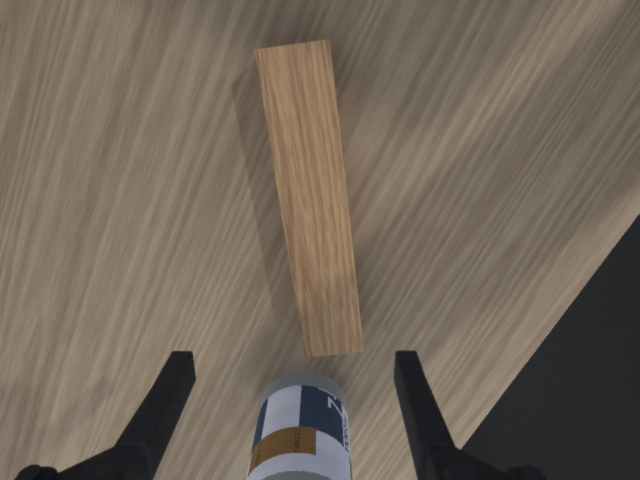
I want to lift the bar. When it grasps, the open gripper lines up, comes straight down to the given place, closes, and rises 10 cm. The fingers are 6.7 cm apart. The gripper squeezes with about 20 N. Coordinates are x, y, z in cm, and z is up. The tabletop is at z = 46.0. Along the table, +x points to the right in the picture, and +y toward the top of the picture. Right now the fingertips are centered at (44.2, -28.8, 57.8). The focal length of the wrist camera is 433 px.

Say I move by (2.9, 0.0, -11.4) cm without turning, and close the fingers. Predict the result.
A finger hits the bar on the way in.
